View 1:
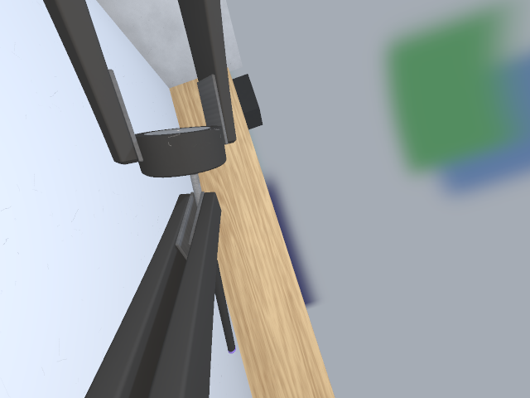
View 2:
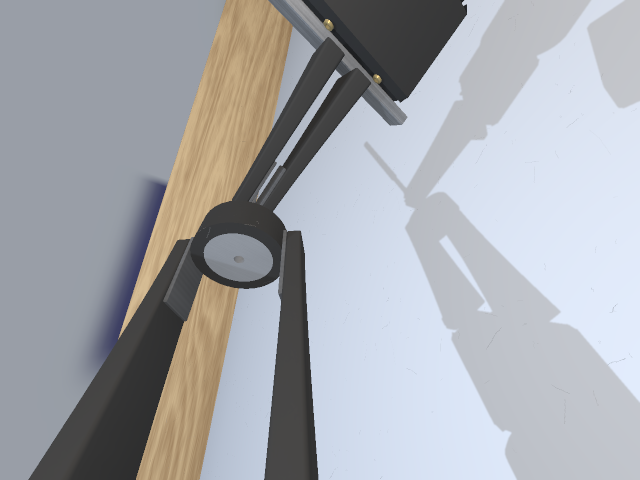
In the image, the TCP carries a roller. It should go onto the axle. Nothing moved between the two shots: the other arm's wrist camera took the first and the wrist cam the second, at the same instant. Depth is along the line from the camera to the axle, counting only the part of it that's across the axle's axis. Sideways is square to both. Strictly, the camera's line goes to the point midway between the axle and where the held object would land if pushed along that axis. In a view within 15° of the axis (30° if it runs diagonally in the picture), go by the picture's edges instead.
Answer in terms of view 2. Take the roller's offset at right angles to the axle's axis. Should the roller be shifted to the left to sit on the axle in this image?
Yes
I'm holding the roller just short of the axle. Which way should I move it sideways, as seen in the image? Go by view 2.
Left.
